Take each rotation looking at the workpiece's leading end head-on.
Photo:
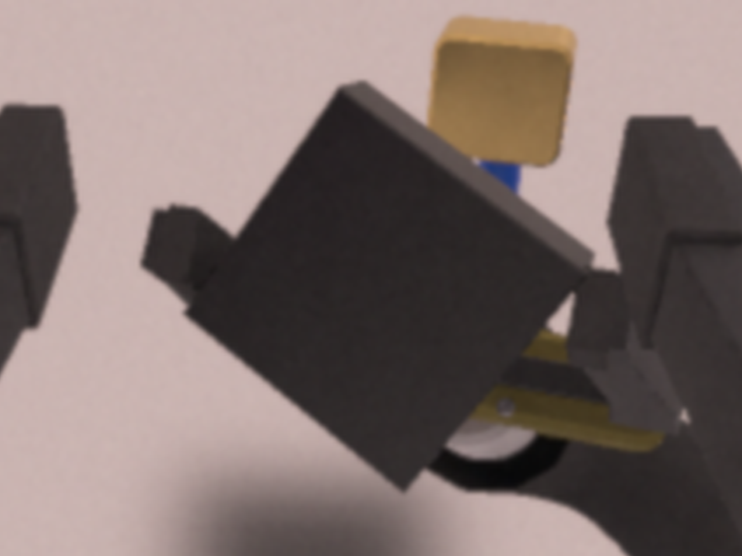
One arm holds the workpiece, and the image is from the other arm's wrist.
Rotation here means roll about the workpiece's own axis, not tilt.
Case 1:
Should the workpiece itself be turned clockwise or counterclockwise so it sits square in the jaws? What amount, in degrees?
Counterclockwise, 30°
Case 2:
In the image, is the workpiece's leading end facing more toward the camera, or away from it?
Toward
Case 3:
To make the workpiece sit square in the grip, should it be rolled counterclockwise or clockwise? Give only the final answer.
Counterclockwise
